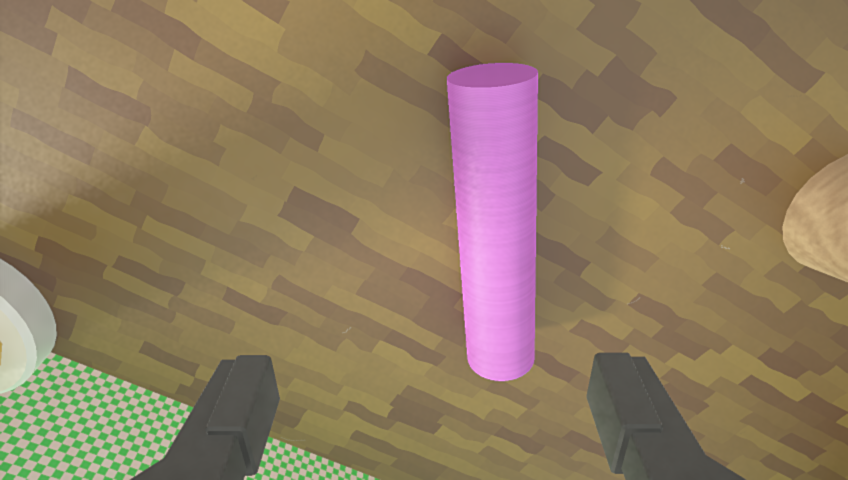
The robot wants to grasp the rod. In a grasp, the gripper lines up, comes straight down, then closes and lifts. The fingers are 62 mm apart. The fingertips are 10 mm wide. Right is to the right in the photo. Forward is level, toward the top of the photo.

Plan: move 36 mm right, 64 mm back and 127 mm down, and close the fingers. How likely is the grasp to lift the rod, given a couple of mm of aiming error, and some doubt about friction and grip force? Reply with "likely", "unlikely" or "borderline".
likely

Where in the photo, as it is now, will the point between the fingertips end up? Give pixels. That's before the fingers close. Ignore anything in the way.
(507, 275)

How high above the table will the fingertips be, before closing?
16 mm

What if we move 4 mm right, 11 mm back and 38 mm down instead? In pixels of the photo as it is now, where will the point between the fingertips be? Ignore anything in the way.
(446, 302)

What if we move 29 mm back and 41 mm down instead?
(432, 343)

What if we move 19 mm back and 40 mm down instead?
(430, 318)

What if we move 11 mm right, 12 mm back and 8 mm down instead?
(481, 389)

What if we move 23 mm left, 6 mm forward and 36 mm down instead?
(338, 251)

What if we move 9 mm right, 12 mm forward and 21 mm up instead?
(493, 419)

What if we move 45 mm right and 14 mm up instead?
(690, 437)

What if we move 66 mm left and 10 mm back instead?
(116, 411)
